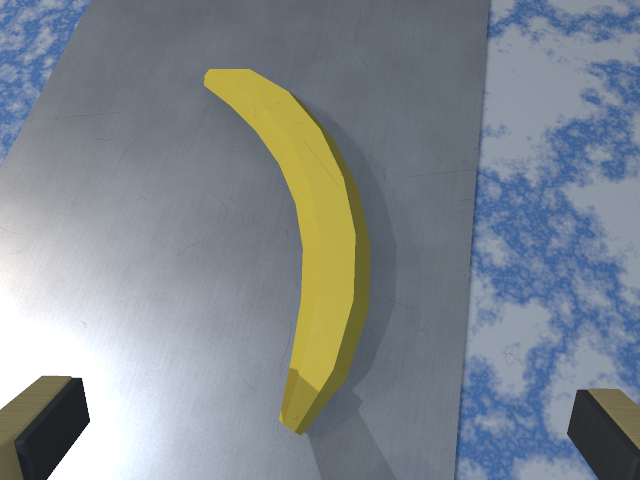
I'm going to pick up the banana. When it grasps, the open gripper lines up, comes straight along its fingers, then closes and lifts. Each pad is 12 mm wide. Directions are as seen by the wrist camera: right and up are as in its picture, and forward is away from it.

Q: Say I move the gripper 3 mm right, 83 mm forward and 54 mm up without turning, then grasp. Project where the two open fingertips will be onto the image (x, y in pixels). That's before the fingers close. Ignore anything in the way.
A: (202, 196) and (463, 200)

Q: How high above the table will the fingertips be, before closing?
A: 10 mm

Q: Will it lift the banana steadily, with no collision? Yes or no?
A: Yes

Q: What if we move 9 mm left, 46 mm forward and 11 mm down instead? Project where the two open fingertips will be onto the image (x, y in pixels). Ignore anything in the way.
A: (134, 380) and (461, 388)

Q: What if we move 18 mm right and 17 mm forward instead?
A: (188, 376) and (603, 385)

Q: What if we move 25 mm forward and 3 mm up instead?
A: (134, 356) and (519, 365)

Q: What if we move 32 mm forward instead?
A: (145, 359) and (507, 367)

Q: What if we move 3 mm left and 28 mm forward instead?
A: (128, 363) and (503, 372)

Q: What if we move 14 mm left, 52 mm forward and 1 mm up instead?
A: (128, 341) and (441, 347)
